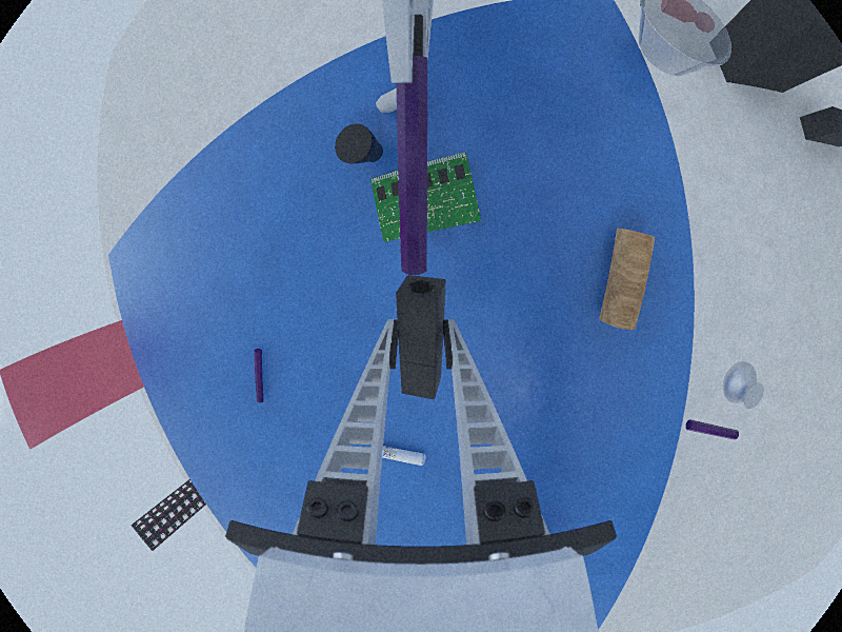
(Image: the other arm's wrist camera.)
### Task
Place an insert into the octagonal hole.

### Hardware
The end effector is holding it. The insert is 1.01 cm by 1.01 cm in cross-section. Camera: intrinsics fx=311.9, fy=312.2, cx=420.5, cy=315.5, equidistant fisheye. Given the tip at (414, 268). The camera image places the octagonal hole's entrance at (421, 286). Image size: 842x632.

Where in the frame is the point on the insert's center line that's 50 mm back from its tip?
(412, 142)
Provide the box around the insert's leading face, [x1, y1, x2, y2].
[401, 263, 426, 274]
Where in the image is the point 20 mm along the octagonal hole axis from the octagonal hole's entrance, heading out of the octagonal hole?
(421, 243)
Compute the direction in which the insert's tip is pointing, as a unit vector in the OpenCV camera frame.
[0.00, 0.81, 0.59]
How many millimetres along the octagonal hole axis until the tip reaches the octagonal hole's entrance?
11 mm
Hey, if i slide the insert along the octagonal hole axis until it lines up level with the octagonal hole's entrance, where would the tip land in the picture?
(414, 291)
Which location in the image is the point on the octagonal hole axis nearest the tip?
(421, 264)
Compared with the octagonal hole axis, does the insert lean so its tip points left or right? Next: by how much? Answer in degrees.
Right, 0.1°
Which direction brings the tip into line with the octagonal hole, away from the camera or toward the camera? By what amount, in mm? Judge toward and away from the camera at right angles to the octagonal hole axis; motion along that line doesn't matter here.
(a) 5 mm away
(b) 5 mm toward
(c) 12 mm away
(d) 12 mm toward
a
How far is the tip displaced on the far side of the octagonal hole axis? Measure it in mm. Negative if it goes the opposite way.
-5
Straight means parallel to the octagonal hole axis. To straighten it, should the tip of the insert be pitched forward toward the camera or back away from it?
The tip should be pitched forward toward the camera.
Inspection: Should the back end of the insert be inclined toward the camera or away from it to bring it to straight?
The back end should be inclined 1.7° away from the camera.
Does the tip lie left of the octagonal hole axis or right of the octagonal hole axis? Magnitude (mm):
Left, 3 mm
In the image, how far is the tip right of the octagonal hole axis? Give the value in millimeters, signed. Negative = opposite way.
-3
